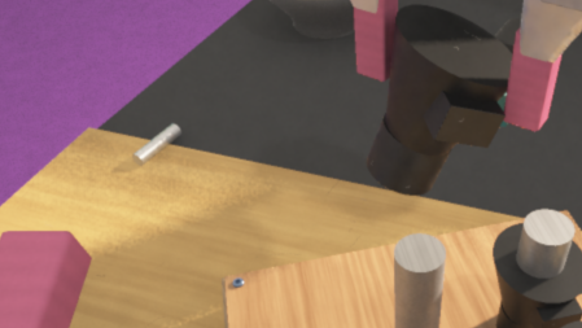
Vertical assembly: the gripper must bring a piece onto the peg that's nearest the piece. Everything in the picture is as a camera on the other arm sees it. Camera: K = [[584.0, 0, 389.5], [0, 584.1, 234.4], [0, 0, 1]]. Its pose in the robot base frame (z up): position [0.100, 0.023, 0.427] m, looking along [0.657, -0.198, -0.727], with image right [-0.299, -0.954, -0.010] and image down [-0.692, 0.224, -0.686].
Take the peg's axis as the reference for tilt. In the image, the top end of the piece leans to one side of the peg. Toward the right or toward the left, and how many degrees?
Toward the right, 20°
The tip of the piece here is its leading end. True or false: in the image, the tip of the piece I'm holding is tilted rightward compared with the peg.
False
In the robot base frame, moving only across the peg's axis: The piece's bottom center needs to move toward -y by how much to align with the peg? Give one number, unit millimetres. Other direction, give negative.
4.0
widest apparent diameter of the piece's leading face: 71 px
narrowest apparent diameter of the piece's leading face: 40 px
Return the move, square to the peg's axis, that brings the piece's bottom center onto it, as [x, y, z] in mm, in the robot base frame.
[-7.6, -4.0, 0.0]
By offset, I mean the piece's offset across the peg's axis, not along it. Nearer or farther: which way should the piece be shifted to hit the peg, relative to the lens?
Nearer
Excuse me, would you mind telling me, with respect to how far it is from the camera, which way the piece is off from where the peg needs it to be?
Too far from the camera
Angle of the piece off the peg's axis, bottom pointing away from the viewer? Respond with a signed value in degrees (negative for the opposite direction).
-5
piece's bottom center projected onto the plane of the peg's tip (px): (399, 238)
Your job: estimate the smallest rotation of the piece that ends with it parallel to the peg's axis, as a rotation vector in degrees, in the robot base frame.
[-20, 2, 0]
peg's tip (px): (420, 252)
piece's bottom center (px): (399, 172)
